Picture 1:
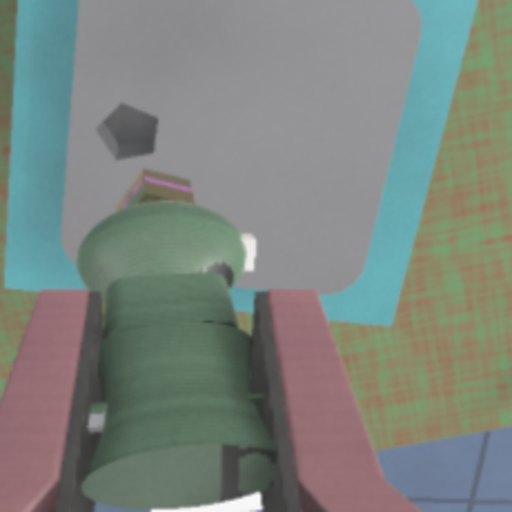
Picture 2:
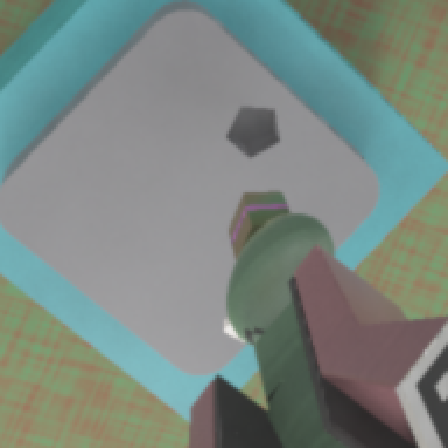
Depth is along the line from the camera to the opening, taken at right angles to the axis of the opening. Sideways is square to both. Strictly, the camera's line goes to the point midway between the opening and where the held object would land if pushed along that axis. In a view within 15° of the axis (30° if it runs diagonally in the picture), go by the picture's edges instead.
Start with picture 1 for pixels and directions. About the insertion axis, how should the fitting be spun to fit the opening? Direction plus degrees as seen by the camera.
CW 7°
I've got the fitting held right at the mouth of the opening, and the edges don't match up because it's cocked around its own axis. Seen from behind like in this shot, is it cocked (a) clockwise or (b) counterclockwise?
b
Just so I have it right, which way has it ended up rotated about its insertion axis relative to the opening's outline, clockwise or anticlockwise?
Anticlockwise
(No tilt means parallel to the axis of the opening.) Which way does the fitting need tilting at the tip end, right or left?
Right
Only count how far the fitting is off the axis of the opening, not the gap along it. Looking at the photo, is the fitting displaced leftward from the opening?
No
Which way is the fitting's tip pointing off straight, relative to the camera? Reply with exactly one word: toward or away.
away
